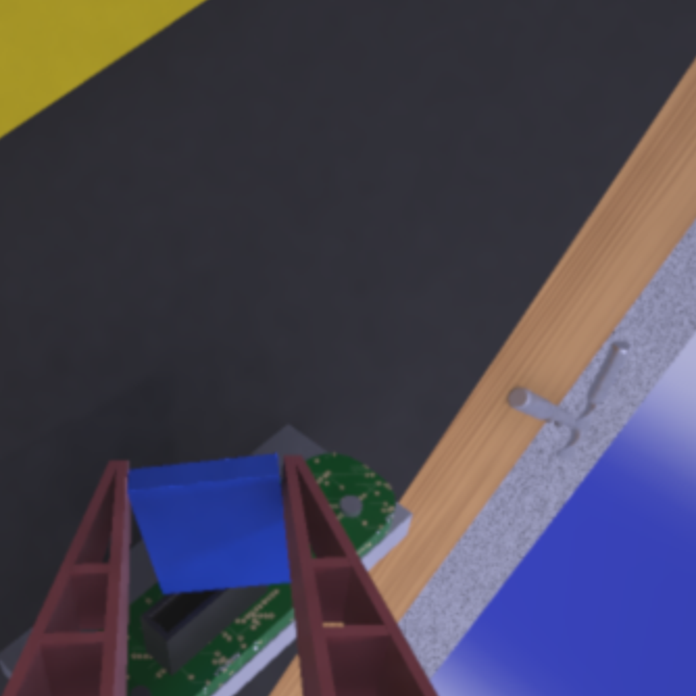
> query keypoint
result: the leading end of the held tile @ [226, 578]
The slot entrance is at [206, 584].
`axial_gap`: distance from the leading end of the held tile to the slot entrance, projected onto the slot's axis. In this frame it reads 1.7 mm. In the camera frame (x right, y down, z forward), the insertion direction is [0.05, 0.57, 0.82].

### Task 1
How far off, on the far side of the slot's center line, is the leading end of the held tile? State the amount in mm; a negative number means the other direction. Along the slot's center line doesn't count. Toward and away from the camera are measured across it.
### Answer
0.3

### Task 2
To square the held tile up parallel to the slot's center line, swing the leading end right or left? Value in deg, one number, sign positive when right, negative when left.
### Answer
-6.2

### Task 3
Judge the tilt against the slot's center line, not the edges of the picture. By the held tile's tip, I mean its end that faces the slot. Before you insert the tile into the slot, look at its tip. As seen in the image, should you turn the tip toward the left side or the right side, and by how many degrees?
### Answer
The left side, 6.2 degrees

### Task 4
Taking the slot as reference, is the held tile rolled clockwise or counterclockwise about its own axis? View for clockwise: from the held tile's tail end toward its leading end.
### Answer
clockwise

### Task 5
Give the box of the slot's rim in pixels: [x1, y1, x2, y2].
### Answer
[150, 539, 259, 632]

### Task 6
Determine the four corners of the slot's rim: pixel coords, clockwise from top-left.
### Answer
[150, 616], [242, 539], [259, 553], [167, 632]

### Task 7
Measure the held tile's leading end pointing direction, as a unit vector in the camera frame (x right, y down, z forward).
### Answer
[0.15, 0.54, 0.83]

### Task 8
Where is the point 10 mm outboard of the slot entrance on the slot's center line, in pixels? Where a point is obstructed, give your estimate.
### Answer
[205, 559]

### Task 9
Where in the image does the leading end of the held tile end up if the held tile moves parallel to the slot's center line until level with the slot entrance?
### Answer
[226, 582]

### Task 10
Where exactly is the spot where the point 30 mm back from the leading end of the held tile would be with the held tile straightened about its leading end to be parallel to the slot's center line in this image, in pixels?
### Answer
[225, 497]
